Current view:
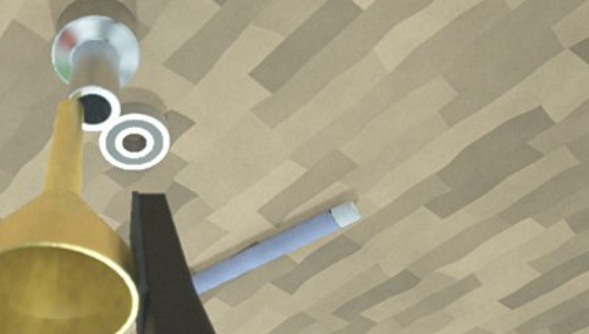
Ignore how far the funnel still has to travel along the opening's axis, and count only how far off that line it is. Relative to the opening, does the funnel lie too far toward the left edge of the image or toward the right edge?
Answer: It lies too far toward the left edge.
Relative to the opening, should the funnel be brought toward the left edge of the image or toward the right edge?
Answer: It should be brought toward the right edge.
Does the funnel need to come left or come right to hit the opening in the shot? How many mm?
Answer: Right, 8 mm
